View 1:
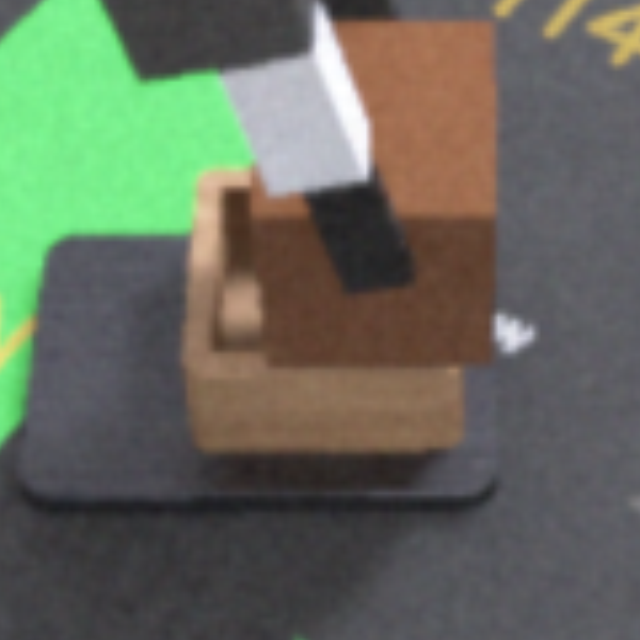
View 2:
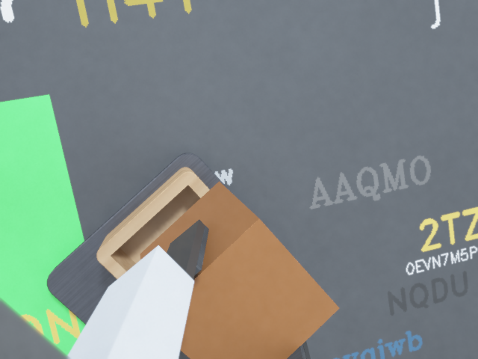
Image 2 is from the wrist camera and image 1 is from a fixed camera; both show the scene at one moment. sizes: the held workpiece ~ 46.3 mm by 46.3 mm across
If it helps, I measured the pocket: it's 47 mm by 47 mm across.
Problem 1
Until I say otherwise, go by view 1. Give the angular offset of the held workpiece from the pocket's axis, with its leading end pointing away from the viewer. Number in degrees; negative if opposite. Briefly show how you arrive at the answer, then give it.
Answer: If it were straight, the held workpiece would be seen about 41° from end-on
It's seen about 33° from end-on
Its back end leans 41 - 33 = 8° toward the viewer, so its leading end points away from the viewer
So: 8

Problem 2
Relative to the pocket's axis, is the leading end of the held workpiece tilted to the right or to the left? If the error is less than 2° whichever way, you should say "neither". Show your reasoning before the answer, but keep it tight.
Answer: Leading end at (380, 272)
50 mm back along its center line: (375, 131)
If it were straight, that would be at (375, 104)
The difference has a component of 1.2 px to the left
At about 5.14 px/mm, that's 1.2 / 5.14 = 0.2 mm
Its back end leans asin(0.2 / 50) = 0° that way
So: neither

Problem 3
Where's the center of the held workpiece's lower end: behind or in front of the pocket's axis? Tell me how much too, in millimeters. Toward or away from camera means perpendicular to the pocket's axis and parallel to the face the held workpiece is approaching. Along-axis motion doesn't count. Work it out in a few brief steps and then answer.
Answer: View 1: leading end at (380, 272), pocket at (326, 266)
View 2: leading end at (214, 251), pocket at (184, 256)
Let g be the gap along the axis, d the offset away from view 1's camera, and s the offset to the right in view 1
s ≈ 11.3 mm
In view 1 it looks -1.7 mm out along the axis: 0.66 g + 0.75 d - 0.01 s = -1.7
In view 2 it looks 0.8 mm out along the axis: 0.29 g - 0.78 d - 0.56 s = 0.8
Solving: g = 5.6 mm, d = -7.1 mm
So: In front, 7.1 mm

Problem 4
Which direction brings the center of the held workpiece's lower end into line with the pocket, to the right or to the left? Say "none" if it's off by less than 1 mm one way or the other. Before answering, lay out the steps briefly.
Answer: Leading end at (380, 272), pocket at (326, 266)
Gap along the axis ≈ 5.5 mm
Pushed straight in, it lands at (381, 289)
Its miss has a component of 53.4 px to the right
Scale that way ≈ 4.74 px/mm
Offset = 53.4 / 4.74 = 11.3 mm
So: Left

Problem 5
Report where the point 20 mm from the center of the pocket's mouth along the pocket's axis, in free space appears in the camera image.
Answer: (323, 203)

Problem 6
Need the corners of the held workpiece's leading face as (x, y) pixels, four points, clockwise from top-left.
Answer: (272, 181), (489, 181), (492, 366), (265, 367)

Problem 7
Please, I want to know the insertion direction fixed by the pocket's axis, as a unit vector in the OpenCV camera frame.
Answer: [-0.04, 0.66, 0.75]

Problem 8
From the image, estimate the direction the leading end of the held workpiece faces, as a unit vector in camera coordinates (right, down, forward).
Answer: [-0.04, 0.55, 0.84]

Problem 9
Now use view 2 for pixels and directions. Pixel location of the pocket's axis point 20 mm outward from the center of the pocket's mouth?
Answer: (187, 270)

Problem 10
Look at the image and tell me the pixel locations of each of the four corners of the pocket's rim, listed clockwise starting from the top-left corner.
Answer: (110, 255), (188, 184), (254, 256), (181, 324)

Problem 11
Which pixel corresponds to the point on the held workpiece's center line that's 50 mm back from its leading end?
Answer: (245, 306)

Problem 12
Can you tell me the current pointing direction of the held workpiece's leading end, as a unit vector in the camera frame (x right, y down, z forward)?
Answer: [-0.27, -0.21, 0.94]

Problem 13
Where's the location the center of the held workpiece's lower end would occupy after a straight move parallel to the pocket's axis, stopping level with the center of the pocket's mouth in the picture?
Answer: (212, 248)

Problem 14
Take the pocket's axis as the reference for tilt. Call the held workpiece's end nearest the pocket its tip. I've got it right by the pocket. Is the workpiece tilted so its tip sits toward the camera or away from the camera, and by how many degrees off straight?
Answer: Tip toward the camera, 7°

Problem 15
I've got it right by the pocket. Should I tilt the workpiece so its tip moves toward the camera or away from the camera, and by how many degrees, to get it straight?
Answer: Tip away from the camera, 7°

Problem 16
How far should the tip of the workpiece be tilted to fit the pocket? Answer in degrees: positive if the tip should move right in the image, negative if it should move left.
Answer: +4°
